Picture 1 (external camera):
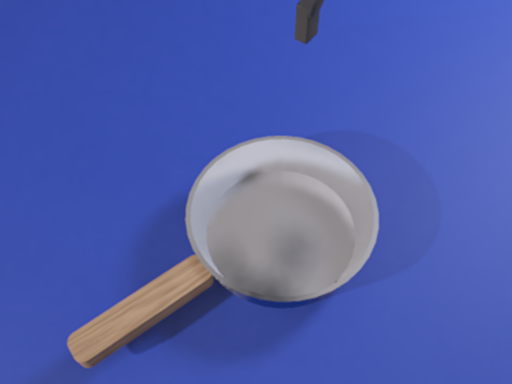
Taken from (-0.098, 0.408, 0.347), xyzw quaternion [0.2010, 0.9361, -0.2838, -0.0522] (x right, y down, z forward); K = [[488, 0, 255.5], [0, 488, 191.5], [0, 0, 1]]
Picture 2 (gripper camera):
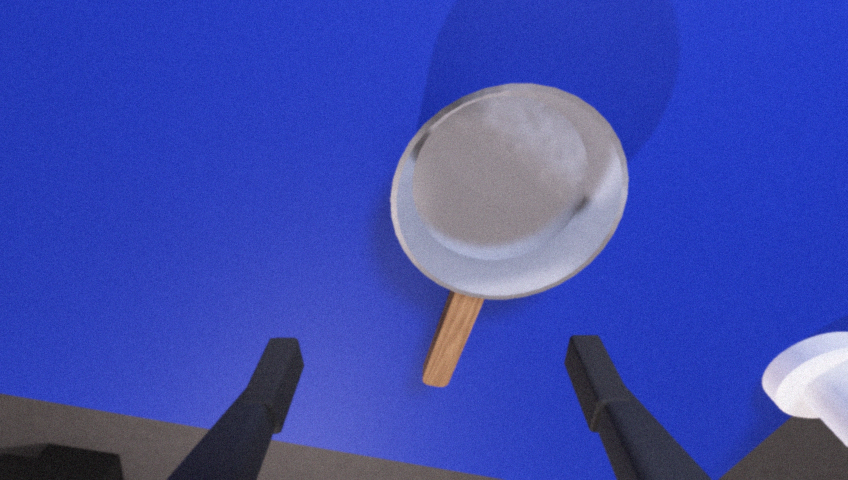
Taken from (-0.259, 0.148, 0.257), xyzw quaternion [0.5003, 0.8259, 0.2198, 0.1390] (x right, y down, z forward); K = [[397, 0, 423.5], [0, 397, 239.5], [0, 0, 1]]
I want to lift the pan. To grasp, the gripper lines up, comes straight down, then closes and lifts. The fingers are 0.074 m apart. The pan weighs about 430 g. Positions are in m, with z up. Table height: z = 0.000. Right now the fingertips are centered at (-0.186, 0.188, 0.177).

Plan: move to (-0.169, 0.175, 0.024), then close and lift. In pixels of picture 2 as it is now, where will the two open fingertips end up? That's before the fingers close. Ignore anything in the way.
(340, 180) and (458, 178)

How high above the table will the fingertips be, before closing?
0.024 m

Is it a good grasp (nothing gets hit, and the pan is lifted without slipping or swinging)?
No.

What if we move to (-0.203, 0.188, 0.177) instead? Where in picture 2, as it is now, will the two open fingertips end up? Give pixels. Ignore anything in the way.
(322, 311) and (606, 308)

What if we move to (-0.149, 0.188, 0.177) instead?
(264, 425) and (493, 424)

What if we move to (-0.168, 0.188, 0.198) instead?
(254, 462) and (547, 461)

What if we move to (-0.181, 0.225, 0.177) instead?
(410, 402) and (653, 401)

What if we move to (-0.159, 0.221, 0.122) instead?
(386, 324) and (551, 322)

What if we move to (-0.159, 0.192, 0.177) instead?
(284, 411) and (521, 409)

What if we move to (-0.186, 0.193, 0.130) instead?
(346, 267) and (540, 264)

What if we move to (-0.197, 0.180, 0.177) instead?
(285, 313) and (567, 310)
